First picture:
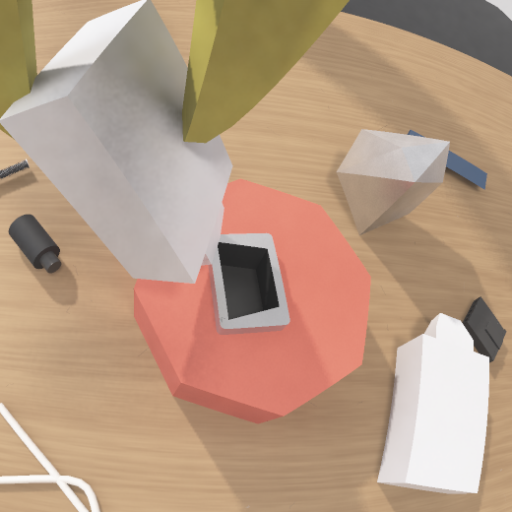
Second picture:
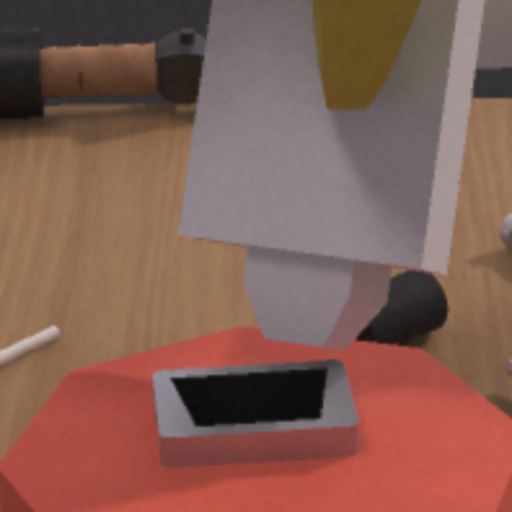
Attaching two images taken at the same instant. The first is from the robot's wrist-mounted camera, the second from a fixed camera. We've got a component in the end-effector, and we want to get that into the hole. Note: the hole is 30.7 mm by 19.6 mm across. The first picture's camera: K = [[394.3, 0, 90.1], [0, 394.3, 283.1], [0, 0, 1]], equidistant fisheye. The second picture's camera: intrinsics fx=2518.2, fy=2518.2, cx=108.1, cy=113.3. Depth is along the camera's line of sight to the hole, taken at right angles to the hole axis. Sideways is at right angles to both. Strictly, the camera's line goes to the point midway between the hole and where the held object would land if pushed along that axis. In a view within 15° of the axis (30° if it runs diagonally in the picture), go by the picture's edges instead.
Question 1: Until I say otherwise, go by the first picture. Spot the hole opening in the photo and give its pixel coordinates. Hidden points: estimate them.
[248, 277]
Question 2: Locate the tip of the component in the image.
[203, 250]
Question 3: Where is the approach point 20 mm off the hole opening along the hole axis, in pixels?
[263, 250]
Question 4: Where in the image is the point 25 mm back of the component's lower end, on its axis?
[177, 203]
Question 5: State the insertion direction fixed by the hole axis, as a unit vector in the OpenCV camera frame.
[0.11, 0.42, 0.90]
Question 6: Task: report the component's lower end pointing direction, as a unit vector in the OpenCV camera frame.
[0.53, 0.54, 0.66]
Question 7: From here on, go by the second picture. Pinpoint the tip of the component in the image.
[300, 343]
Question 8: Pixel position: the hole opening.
[253, 397]
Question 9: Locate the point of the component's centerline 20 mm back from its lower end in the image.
[314, 242]
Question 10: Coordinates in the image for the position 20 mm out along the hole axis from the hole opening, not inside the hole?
[250, 303]
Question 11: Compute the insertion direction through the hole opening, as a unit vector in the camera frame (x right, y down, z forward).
[0.05, 0.92, 0.38]
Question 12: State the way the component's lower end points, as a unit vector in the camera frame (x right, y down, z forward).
[-0.15, 0.99, -0.07]
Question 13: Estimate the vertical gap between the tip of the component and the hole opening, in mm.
2.5 mm
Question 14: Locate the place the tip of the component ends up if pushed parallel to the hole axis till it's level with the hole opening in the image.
[300, 354]
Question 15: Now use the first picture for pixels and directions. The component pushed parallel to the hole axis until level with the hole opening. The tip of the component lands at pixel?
[202, 253]
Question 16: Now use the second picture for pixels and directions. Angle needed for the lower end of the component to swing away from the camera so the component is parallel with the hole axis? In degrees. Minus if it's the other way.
27
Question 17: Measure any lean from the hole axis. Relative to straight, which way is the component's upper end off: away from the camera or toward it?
Its upper end is off away from the camera.
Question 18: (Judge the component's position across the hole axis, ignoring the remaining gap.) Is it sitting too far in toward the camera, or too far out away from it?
Too far out away from it
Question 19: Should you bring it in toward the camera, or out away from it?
In toward the camera
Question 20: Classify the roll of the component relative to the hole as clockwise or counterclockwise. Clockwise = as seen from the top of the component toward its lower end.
clockwise
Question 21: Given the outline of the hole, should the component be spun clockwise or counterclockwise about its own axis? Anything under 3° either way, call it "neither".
counterclockwise
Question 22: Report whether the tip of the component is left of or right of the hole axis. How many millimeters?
right, 9.2 mm
